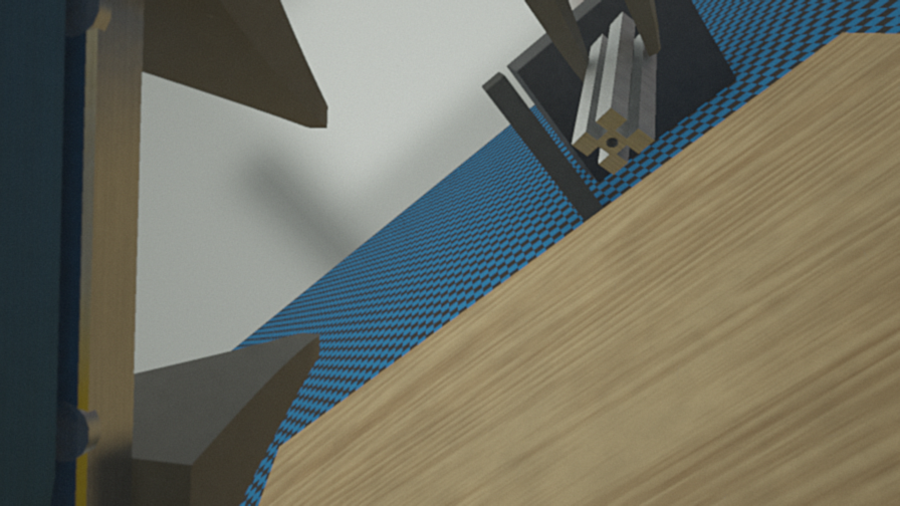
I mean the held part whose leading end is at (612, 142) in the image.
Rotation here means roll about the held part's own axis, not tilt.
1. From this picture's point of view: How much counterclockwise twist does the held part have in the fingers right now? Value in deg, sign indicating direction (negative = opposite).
22.2

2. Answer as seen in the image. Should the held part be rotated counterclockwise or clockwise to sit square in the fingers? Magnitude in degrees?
22.2° clockwise

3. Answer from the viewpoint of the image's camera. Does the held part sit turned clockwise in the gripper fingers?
No

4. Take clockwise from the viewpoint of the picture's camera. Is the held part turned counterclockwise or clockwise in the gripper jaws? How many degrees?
22.2° counterclockwise
